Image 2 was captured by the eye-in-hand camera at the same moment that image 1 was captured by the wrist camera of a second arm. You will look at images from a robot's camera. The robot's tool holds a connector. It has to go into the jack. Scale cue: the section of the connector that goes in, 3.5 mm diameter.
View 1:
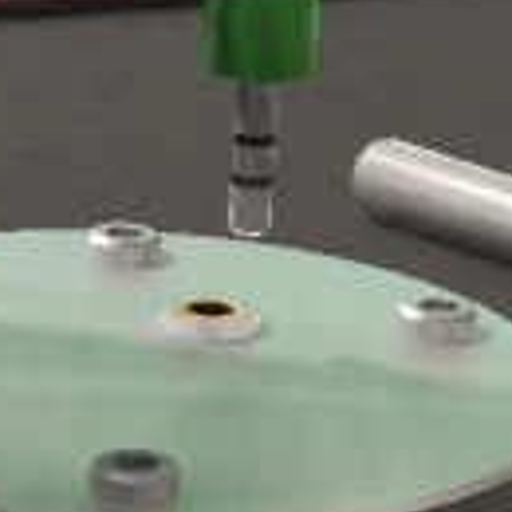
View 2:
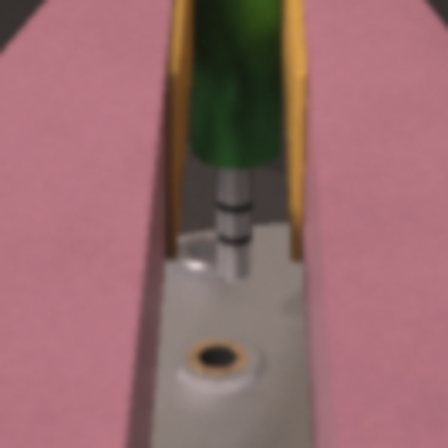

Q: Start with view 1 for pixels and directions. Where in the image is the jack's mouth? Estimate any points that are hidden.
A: [210, 309]
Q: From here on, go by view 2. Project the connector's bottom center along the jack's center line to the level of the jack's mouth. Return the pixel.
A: [232, 341]
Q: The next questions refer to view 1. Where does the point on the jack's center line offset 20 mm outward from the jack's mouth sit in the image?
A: [222, 78]
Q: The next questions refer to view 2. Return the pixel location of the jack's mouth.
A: [217, 357]
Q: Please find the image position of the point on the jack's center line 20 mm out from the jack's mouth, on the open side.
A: [219, 174]
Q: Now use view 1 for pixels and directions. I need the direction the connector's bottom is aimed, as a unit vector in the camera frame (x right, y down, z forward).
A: [-0.05, 0.95, 0.30]
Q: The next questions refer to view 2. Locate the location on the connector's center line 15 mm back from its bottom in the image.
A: [235, 138]
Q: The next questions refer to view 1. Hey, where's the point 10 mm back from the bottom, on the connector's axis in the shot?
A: [255, 115]
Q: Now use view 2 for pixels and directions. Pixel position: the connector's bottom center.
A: [233, 275]
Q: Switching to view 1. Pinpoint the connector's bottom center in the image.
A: [249, 232]
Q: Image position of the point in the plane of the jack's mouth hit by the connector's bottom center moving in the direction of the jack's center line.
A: [244, 316]
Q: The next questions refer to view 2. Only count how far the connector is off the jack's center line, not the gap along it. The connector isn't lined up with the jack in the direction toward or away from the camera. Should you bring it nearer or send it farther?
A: Nearer
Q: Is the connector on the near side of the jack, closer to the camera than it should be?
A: No
